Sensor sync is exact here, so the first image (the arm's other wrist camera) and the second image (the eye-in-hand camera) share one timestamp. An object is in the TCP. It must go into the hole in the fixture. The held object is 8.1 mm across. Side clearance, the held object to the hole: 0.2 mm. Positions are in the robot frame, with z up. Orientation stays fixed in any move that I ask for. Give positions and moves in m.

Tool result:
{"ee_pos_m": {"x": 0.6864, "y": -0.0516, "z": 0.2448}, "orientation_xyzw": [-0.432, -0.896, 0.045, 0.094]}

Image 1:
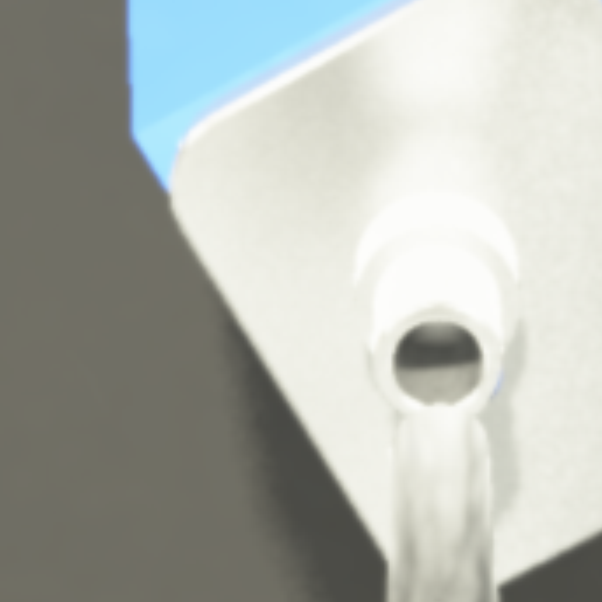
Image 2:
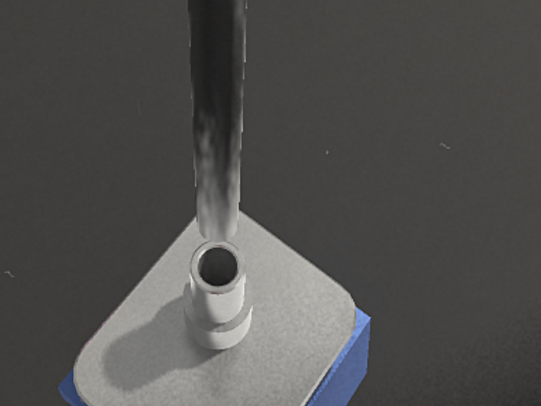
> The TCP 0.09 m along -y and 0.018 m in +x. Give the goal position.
{"x": 0.7044, "y": -0.1416, "z": 0.2448}
